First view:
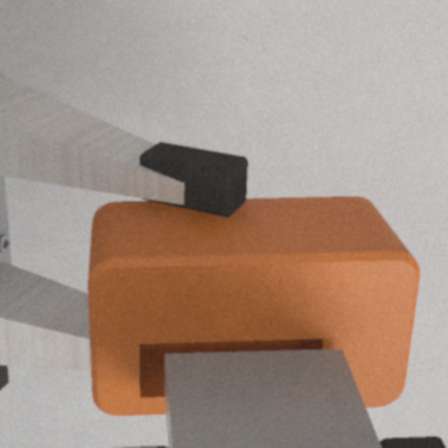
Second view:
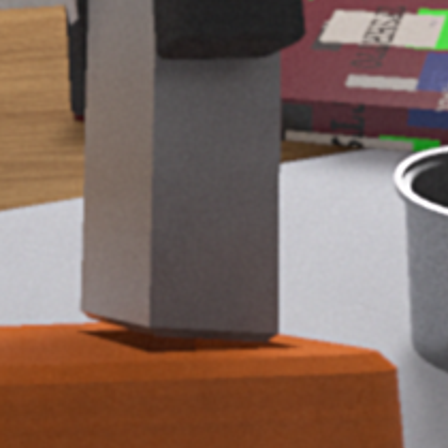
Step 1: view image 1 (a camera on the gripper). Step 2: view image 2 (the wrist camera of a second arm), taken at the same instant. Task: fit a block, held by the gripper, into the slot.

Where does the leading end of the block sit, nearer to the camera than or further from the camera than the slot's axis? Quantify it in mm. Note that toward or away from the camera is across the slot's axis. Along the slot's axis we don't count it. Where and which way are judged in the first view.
1.1 mm further
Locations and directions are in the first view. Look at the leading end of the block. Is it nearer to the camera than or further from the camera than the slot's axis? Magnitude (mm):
1.1 mm further
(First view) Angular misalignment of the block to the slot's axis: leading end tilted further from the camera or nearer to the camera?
Nearer
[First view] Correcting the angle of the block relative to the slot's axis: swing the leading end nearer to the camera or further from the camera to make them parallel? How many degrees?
5° further
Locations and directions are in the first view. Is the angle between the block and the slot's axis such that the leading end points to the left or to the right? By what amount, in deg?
1° right
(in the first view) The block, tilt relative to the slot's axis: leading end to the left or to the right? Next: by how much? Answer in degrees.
1° right
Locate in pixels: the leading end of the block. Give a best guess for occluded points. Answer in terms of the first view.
(251, 371)
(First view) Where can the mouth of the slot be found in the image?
(230, 368)
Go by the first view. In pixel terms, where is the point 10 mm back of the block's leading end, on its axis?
(261, 412)
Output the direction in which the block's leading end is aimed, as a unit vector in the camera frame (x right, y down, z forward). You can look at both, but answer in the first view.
[-0.04, -0.44, 0.90]
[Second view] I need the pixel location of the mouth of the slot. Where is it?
(174, 338)
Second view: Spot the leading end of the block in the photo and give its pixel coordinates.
(167, 328)
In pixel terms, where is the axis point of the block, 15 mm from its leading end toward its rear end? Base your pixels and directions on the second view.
(170, 156)
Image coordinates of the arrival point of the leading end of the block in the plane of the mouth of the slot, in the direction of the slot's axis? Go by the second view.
(167, 335)
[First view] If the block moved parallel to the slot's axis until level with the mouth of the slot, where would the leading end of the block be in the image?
(251, 369)
